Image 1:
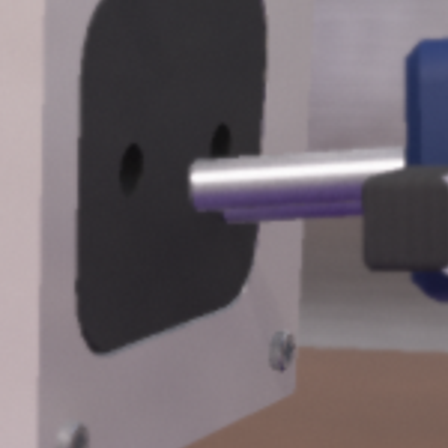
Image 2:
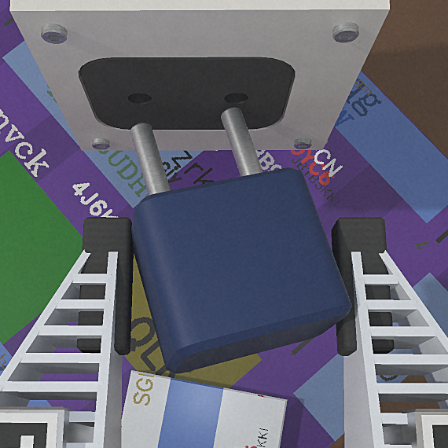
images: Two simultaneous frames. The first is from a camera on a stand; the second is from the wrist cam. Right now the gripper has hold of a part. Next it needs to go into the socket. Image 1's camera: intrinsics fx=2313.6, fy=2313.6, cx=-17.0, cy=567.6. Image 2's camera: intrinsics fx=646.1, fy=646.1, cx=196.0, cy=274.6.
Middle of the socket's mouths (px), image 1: [178, 159]
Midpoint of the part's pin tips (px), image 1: [206, 194]
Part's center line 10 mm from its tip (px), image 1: [317, 187]
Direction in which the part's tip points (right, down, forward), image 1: [-0.97, 0.02, 0.24]
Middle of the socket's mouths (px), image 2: [188, 98]
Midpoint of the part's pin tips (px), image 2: [185, 119]
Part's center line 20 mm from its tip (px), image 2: [214, 208]
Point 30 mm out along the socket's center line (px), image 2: [186, 247]
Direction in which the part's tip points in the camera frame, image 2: [-0.28, -0.92, 0.28]
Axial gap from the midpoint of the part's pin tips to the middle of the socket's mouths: 0.0031 m
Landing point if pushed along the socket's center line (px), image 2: [186, 104]
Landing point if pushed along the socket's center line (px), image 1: [174, 191]
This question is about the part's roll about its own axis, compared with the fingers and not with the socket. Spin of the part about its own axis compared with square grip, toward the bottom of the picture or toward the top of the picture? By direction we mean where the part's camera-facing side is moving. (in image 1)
Up
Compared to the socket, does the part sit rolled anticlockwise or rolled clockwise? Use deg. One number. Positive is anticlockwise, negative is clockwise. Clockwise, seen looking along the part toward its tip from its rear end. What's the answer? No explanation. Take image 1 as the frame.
-11
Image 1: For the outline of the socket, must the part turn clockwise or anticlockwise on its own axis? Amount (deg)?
11 degrees anticlockwise
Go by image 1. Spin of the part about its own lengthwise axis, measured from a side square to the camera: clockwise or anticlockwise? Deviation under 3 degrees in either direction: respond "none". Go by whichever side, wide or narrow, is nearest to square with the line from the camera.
Clockwise
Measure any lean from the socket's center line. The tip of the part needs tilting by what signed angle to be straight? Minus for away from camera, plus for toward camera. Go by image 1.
-16°
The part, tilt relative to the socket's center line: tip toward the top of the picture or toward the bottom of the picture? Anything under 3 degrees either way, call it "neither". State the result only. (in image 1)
Down
